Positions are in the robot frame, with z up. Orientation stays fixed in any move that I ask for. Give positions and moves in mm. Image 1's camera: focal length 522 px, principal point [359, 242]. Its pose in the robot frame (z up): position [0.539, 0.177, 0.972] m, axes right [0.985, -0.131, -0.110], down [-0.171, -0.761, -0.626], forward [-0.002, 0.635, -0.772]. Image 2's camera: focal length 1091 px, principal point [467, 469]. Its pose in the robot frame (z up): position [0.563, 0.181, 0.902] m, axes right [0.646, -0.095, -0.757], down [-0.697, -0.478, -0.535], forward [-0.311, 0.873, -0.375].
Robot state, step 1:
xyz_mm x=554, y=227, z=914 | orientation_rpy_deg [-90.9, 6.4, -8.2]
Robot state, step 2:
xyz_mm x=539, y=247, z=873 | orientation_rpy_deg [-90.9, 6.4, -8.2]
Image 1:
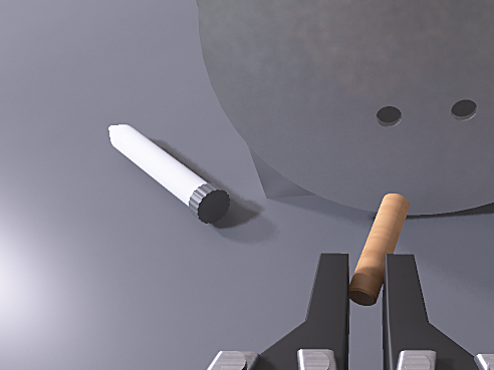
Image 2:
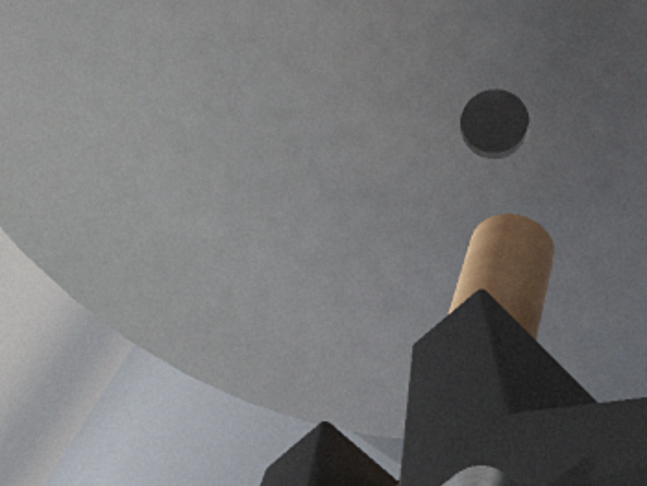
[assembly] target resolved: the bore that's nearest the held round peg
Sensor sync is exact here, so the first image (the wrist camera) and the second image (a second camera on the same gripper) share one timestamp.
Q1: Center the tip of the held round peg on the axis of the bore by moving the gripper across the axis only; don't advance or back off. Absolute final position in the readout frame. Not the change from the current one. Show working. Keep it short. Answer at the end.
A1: Now at x=539, y=247, z=873
Move by x=-1, y=0, z=0
x: 539 - 1 = 538
y: 247 + 0 = 247
z: 873 + 0 = 873
So: x=538, y=247, z=873
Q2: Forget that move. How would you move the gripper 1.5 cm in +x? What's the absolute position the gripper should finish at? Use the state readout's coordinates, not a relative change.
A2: x=554, y=247, z=873
